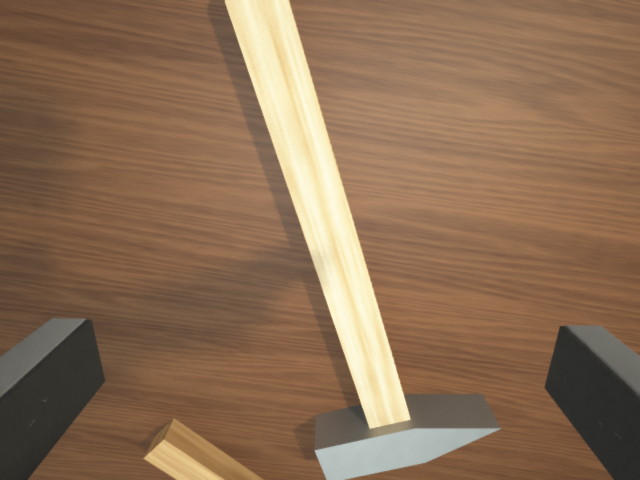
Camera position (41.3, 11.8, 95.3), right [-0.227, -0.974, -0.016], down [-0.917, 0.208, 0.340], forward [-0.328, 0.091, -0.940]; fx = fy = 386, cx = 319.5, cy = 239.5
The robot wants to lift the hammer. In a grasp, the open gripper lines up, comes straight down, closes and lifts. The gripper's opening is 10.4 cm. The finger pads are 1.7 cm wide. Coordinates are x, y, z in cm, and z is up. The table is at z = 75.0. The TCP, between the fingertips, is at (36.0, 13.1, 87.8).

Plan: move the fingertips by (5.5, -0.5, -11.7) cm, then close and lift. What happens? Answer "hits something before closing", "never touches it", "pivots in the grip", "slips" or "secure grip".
pivots in the grip

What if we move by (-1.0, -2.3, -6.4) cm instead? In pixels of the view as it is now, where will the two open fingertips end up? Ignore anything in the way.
(253, 262) and (521, 265)
